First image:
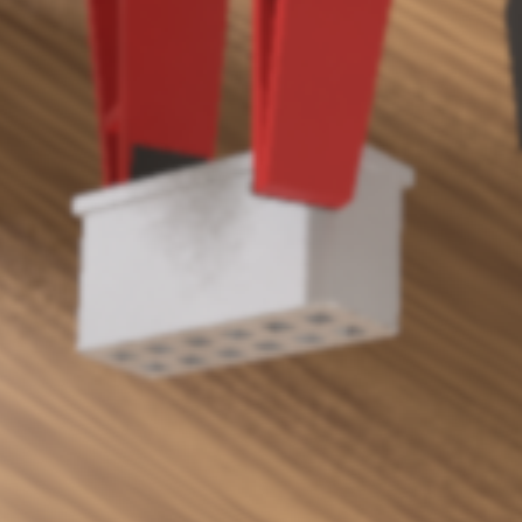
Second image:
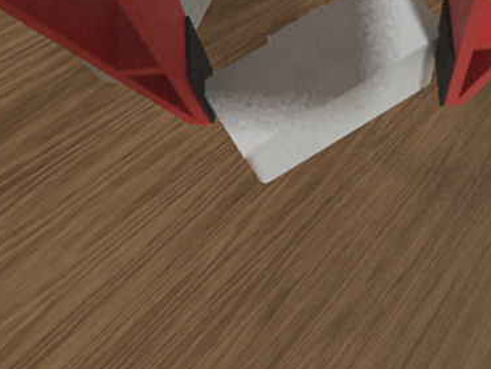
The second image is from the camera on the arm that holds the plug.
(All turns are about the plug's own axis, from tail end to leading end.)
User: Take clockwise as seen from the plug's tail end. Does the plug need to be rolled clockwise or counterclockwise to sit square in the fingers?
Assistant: clockwise

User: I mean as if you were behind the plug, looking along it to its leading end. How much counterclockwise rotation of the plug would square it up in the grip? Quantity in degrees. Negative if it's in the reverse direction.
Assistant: -28

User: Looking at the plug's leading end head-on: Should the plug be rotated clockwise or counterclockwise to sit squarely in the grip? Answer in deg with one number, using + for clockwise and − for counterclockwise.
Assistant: -28
